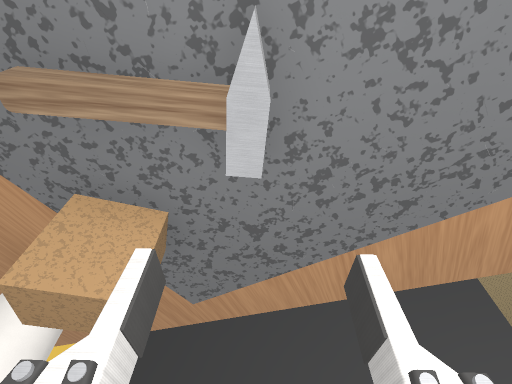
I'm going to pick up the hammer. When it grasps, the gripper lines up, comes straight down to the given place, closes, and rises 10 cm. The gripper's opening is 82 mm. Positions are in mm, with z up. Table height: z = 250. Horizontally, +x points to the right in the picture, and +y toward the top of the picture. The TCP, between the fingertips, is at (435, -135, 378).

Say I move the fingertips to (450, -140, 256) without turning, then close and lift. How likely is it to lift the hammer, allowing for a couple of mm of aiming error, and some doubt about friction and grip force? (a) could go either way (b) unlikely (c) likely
a

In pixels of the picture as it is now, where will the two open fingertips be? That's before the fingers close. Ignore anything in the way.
(226, 141) and (328, 144)
